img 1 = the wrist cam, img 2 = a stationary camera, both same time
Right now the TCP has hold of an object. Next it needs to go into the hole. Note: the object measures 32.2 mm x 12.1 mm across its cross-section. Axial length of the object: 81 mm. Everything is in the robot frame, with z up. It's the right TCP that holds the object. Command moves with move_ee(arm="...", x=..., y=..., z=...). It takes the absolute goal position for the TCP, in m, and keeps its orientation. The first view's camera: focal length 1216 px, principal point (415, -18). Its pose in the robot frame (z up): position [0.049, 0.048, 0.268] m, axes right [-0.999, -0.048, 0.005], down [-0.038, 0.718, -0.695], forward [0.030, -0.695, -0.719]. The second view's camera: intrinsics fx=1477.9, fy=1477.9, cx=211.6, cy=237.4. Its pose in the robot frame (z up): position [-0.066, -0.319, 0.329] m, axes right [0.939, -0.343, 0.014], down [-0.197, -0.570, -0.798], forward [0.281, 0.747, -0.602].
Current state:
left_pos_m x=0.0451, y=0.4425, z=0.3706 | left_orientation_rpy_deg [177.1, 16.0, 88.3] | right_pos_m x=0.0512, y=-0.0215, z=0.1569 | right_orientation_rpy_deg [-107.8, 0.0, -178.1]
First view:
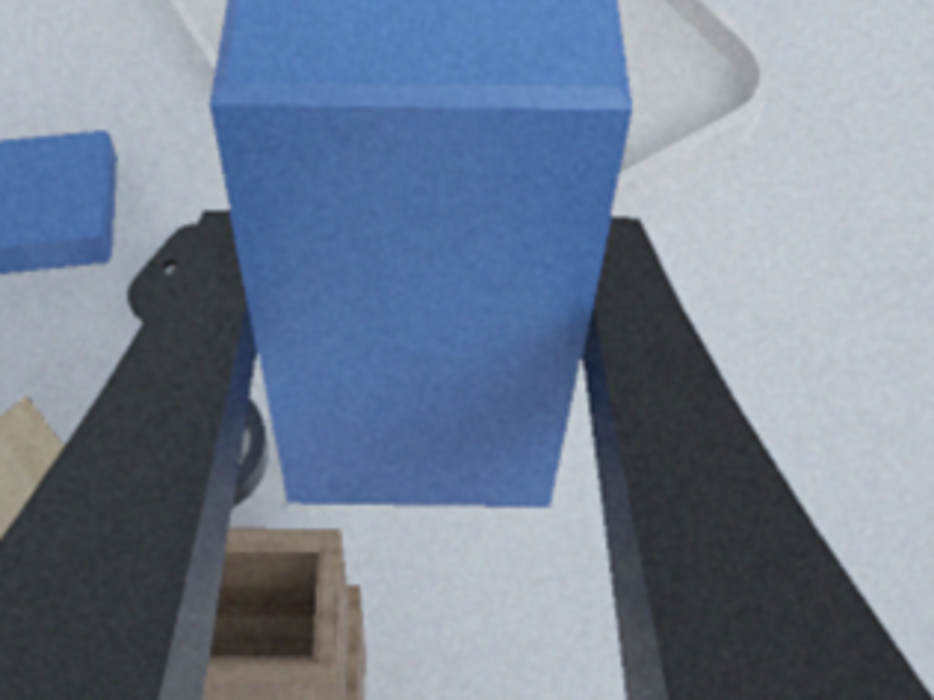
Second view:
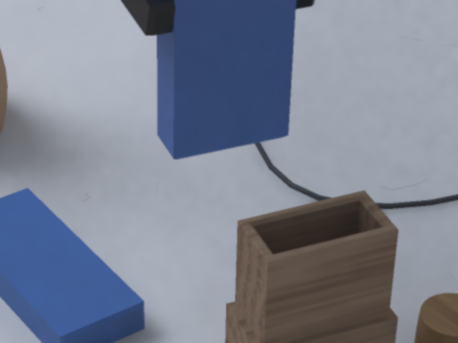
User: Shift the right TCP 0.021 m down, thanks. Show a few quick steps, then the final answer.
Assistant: Now at x=0.0512, y=-0.0215, z=0.1569
Move by x=0.0000, y=0.0000, z=-0.0210
x: 0.0512 + 0.0000 = 0.0512
y: -0.0215 + 0.0000 = -0.0215
z: 0.1569 - 0.0210 = 0.1359
=> move_ee(arm="right", x=0.0512, y=-0.0215, z=0.1359)
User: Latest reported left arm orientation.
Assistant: [177.1, 16.0, 88.3]
